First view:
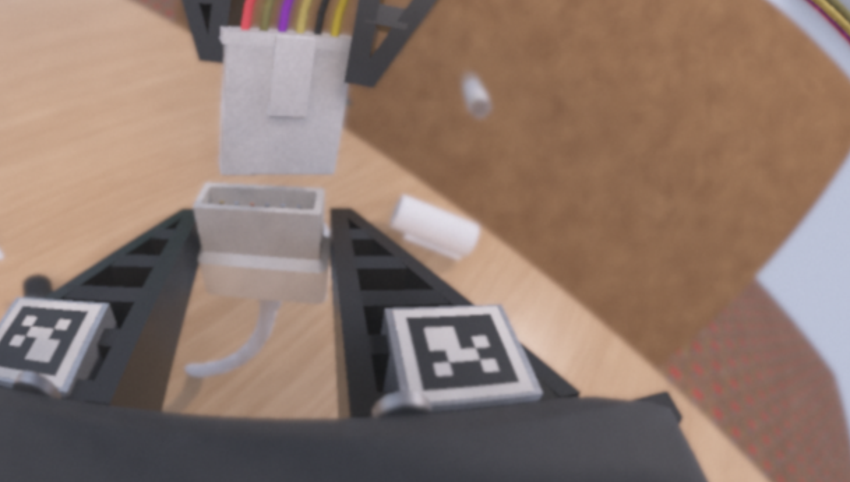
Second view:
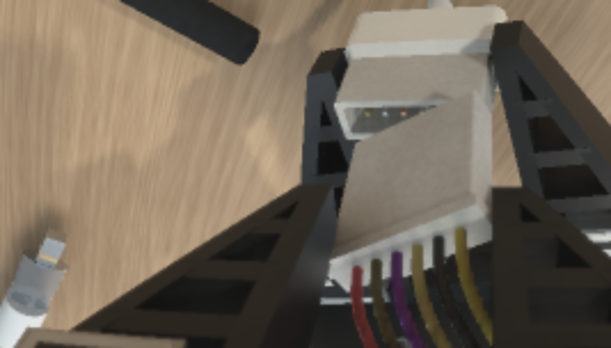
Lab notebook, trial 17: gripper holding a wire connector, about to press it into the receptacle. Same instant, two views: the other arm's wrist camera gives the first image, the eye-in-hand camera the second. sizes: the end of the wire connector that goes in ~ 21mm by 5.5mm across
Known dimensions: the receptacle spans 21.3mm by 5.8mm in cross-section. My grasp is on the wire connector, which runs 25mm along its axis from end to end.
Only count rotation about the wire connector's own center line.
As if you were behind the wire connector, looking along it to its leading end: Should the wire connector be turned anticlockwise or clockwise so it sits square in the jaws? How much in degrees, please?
Clockwise, 29°

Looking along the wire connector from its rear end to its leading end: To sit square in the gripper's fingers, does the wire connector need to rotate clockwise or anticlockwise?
Clockwise

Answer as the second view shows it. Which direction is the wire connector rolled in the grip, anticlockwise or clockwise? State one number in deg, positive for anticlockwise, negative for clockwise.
29

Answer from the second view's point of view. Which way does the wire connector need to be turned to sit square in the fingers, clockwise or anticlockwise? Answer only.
Clockwise
